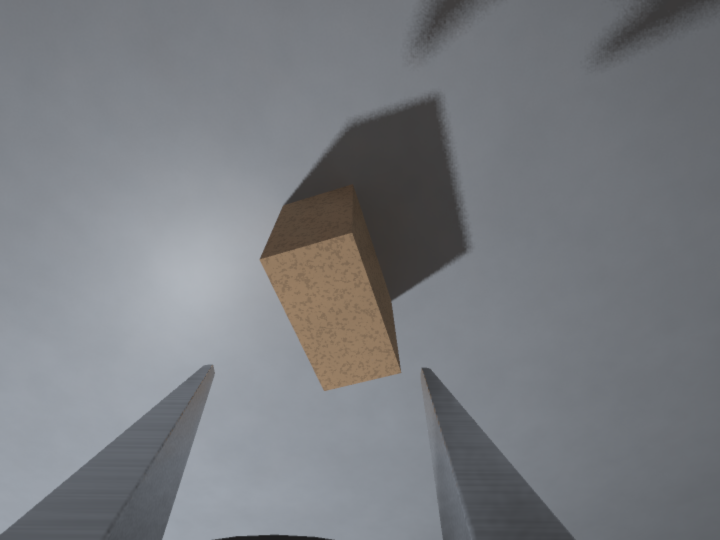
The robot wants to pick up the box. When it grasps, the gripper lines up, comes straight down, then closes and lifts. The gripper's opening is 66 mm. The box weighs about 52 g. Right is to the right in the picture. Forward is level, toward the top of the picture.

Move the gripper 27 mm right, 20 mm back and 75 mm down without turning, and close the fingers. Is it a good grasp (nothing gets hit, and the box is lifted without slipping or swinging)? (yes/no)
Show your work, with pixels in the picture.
Open fingertips: (319, 293) and (450, 295)
Their height above the table: 42 mm
Way in: a finger hits the box at (315, 321).
Answer: no
